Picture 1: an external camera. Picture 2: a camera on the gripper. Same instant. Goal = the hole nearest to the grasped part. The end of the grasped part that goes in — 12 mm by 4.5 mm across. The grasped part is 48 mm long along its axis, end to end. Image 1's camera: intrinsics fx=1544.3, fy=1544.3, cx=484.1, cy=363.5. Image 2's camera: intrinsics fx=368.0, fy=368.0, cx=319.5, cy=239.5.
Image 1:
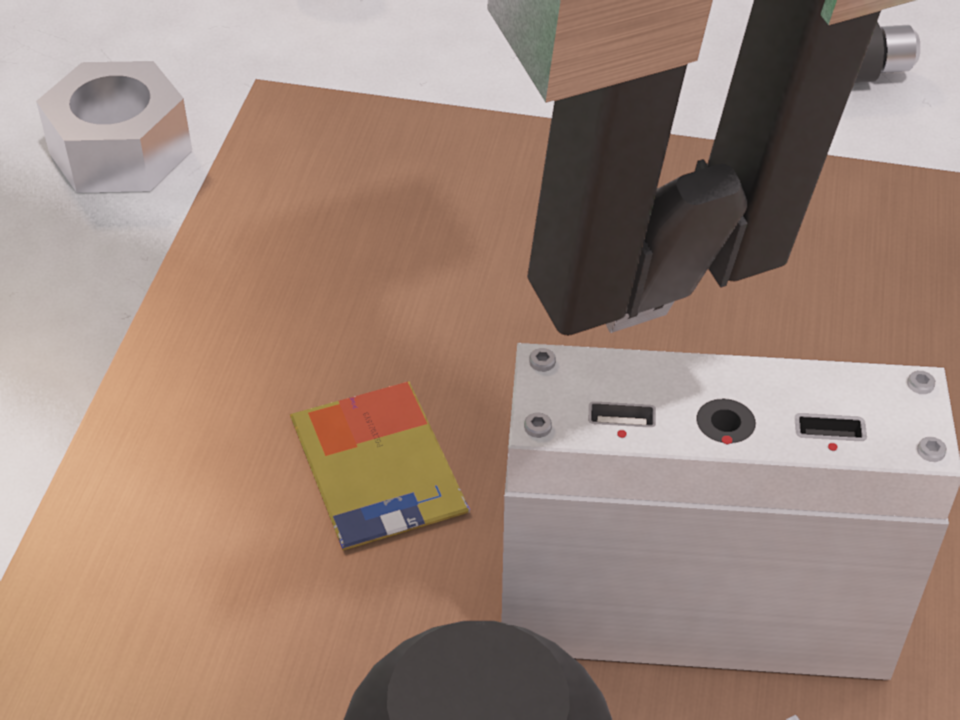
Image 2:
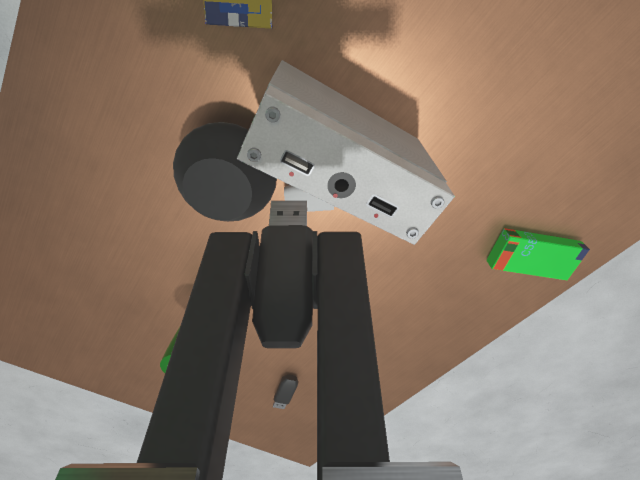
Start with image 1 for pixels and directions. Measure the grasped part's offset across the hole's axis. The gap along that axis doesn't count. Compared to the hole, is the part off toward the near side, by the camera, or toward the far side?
Toward the near side, 2 mm.

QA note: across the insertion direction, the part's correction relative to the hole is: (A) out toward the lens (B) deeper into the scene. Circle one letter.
B

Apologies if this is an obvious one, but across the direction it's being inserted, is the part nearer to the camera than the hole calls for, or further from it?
nearer

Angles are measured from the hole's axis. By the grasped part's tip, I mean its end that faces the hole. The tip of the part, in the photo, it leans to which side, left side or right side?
left

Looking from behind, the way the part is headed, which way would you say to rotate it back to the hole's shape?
Clockwise.

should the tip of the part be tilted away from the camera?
no

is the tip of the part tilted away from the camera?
yes
